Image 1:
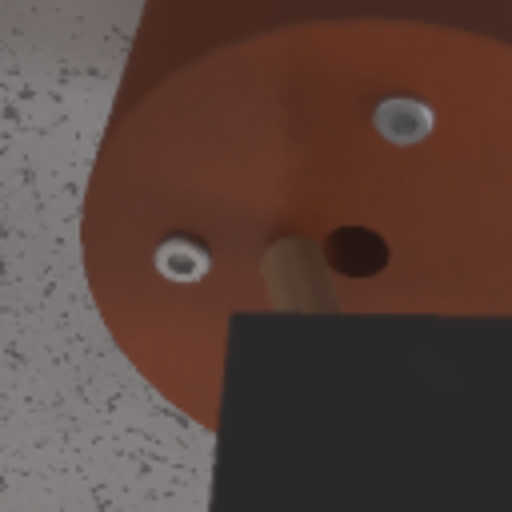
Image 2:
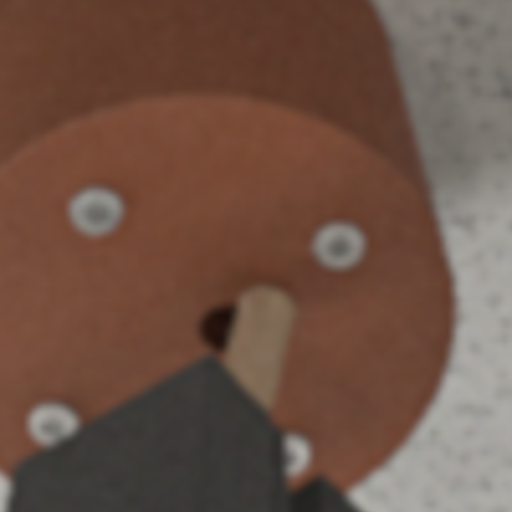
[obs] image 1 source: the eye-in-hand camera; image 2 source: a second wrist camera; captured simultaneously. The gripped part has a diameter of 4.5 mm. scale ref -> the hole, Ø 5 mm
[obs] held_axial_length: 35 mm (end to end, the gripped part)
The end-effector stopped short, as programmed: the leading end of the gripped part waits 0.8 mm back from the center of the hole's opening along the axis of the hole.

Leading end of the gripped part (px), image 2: (268, 304)
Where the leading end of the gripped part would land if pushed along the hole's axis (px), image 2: (268, 298)
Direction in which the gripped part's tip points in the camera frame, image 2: [0.21, -0.57, 0.79]
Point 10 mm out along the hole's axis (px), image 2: (233, 402)
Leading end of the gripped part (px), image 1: (291, 258)
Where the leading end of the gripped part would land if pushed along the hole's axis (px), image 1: (292, 250)
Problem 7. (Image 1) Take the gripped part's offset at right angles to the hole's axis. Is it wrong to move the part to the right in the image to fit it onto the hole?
No
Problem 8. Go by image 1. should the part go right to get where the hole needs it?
yes
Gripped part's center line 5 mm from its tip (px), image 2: (257, 349)
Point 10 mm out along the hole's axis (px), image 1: (339, 352)
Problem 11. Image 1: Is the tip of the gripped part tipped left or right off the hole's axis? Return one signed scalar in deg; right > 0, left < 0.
-20
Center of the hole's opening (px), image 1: (355, 252)
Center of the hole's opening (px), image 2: (226, 328)
